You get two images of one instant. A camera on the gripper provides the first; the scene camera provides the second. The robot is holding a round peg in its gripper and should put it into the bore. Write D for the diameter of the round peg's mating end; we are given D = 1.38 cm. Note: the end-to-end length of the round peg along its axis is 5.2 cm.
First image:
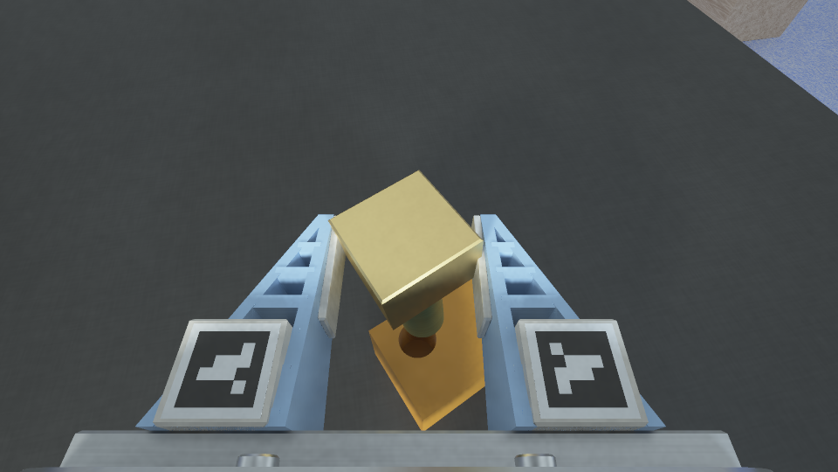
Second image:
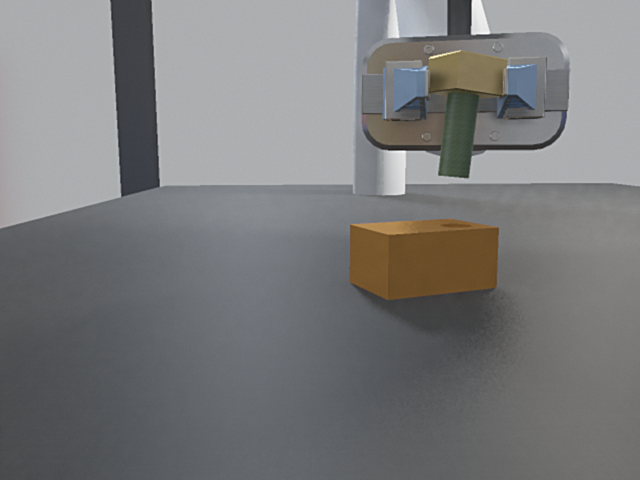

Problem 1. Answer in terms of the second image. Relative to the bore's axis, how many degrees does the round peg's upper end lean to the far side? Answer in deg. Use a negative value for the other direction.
3
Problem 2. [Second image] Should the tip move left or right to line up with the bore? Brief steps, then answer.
Tip at (453, 177), bore at (455, 225)
Gap along the axis ≈ 21.8 mm
Pushed straight in, it lands at (451, 225)
Its miss has a component of 4.0 px left
Scale that way ≈ 2.26 px/mm
Offset = 4.0 / 2.26 = 1.8 mm
So: right
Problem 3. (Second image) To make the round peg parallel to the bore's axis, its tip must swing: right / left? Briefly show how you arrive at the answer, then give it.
Tip at (453, 177)
50 mm back along its center line: (467, 62)
If it were straight, that would be at (456, 61)
The difference has a component of 10.8 px right
At about 2.36 px/mm, that's 10.8 / 2.36 = 4.6 mm
Its upper end leans asin(4.6 / 50) = 5° that way, so its tip points left
So: right
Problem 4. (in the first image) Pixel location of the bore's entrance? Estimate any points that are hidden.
(417, 339)
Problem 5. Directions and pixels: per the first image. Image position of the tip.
(422, 316)
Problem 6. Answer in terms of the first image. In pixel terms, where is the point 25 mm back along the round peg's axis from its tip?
(415, 283)
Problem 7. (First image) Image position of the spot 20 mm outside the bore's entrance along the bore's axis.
(417, 317)
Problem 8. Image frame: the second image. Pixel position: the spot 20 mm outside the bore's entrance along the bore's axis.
(457, 181)
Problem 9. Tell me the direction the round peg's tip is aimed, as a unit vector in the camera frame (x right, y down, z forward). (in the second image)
[-0.09, 0.99, 0.12]
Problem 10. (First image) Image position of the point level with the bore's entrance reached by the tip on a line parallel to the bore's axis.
(422, 339)
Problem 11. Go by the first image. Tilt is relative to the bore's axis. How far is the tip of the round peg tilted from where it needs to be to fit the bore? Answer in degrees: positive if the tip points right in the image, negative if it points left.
+5°
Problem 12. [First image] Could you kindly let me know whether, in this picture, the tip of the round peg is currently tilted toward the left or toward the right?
The tip is tilted toward the right.
